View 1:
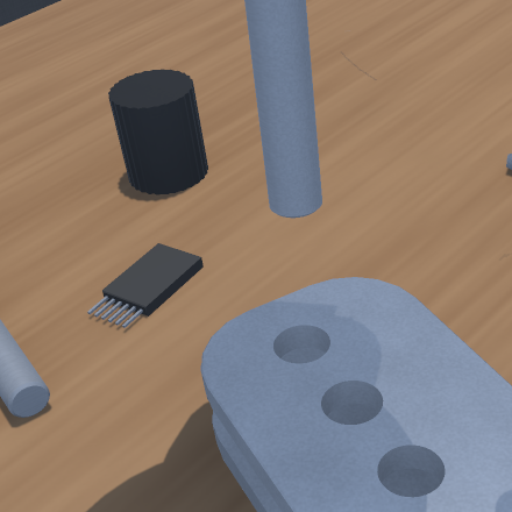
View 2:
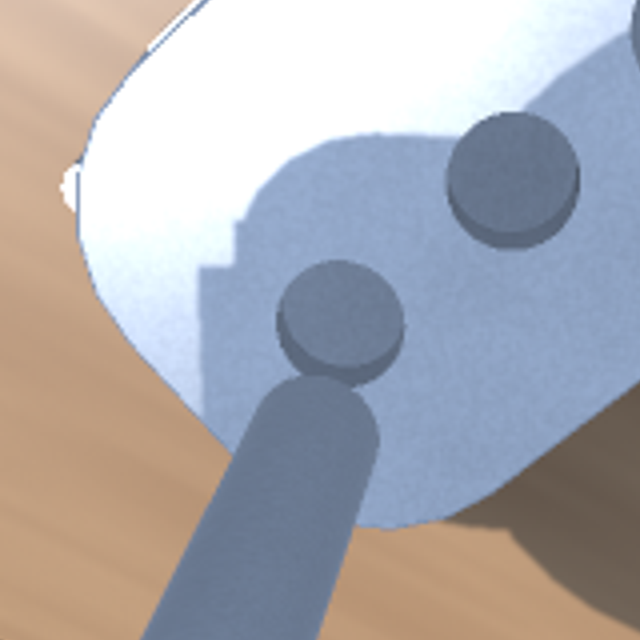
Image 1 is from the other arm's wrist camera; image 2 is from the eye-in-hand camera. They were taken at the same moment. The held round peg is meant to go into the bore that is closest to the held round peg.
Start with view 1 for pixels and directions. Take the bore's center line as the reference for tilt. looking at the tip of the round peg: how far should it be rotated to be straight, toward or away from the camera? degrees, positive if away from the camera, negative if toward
+5°
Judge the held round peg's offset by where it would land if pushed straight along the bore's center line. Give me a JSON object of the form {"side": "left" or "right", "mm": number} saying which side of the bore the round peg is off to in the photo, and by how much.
{"side": "right", "mm": 2.1}
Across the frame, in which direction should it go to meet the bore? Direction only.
left
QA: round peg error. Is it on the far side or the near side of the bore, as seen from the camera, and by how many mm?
Near side, 0.9 mm
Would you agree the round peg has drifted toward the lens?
Yes
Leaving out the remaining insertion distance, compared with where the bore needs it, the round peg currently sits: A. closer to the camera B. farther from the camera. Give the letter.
A
